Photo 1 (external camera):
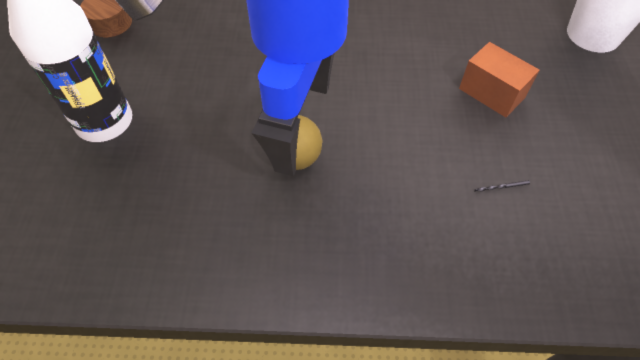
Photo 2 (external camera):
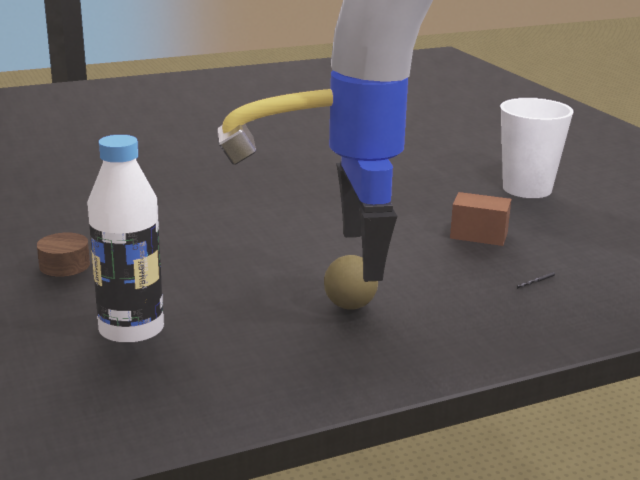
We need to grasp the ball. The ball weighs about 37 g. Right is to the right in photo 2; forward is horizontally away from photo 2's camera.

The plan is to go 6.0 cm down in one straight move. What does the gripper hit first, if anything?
The table
